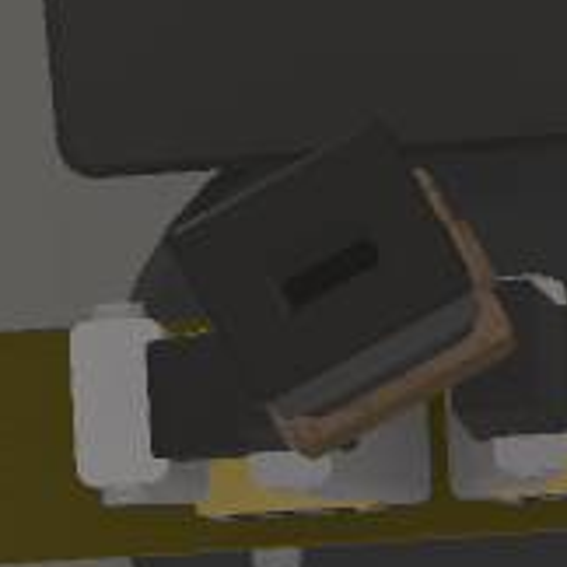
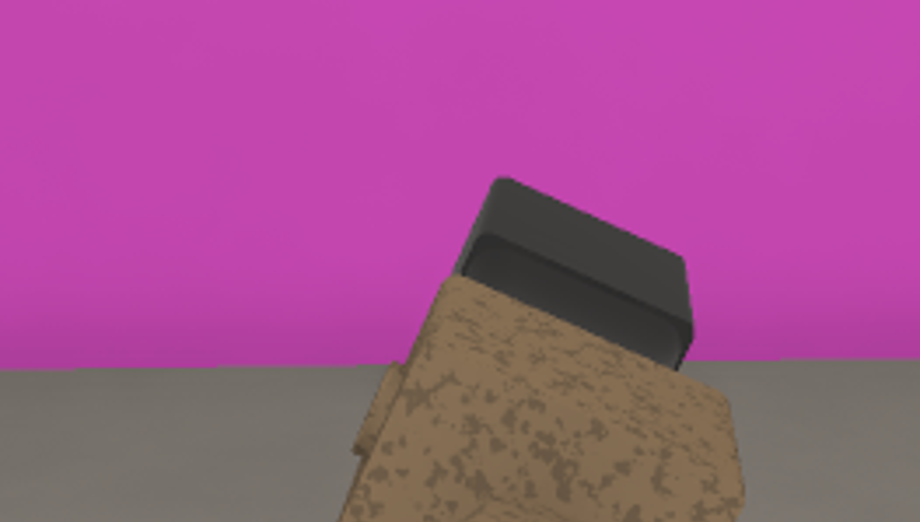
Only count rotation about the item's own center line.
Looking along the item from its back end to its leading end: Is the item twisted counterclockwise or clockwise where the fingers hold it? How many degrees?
clockwise, 25°

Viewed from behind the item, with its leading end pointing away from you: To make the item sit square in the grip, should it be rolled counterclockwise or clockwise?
counterclockwise

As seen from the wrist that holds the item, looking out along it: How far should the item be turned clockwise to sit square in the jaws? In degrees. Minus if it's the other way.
-25

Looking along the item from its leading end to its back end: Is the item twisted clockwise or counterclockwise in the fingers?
counterclockwise
